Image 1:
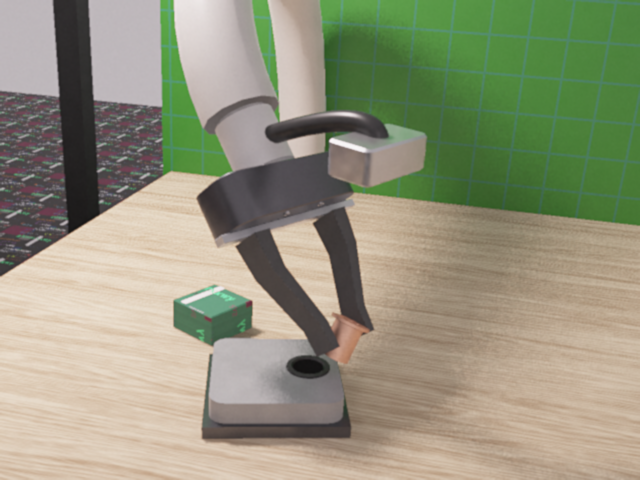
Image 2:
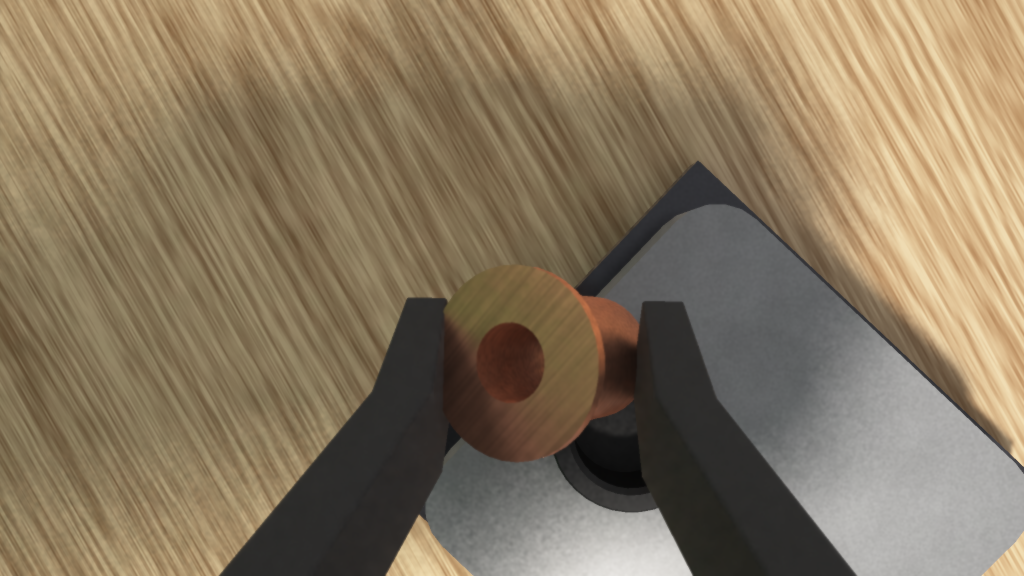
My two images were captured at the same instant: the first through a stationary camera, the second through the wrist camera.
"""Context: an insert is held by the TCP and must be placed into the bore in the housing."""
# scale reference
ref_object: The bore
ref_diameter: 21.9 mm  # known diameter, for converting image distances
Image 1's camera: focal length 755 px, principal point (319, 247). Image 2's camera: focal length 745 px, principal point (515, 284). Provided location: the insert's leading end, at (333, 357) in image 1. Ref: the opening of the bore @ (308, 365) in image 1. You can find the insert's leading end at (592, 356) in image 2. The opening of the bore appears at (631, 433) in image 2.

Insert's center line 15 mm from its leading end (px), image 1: (343, 337)
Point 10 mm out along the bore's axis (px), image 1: (308, 352)
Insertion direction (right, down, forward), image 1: [-0.05, 0.93, 0.36]
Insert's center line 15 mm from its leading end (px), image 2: (551, 359)
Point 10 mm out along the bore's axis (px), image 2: (637, 446)
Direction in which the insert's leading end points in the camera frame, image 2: [0.52, 0.05, 0.85]
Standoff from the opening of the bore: 10 mm
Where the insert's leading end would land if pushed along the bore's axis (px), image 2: (588, 349)
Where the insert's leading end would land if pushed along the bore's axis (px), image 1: (332, 369)
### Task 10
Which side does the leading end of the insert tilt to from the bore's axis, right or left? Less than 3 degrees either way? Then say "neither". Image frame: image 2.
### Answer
Right
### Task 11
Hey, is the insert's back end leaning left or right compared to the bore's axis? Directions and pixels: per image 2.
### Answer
Left
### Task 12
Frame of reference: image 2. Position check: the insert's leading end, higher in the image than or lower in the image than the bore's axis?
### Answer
Higher
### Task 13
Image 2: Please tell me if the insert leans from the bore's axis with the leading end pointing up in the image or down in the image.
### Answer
Down
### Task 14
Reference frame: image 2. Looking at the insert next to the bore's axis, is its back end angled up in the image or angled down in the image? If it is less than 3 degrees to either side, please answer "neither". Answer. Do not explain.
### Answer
Up
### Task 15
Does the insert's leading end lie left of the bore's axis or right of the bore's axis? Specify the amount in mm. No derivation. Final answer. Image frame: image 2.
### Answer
8 mm left
